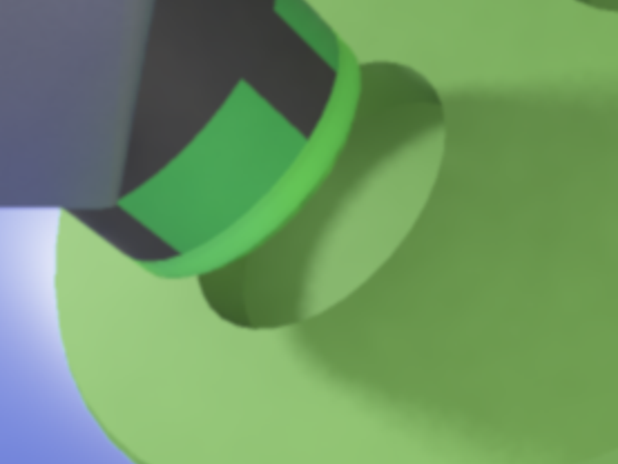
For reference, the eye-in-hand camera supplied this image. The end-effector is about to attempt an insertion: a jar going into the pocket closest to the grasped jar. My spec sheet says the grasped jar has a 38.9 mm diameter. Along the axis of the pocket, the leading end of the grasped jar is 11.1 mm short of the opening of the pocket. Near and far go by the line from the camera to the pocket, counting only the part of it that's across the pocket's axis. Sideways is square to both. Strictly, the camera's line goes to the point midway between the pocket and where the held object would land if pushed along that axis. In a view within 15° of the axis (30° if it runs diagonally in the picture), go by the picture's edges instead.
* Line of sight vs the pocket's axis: 53.8°
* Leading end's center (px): [245, 164]
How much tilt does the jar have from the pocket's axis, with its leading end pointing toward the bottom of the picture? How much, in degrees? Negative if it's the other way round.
3.7
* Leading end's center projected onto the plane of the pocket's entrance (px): [298, 204]
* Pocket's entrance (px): [306, 192]
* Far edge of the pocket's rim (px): [242, 145]
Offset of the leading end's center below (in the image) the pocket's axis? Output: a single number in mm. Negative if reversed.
2
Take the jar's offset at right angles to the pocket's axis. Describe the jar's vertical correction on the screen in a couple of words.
Move it up
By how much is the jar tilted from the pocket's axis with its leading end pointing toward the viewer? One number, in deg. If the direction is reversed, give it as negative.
3.2
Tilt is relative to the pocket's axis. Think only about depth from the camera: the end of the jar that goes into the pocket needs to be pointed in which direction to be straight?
Away from the camera
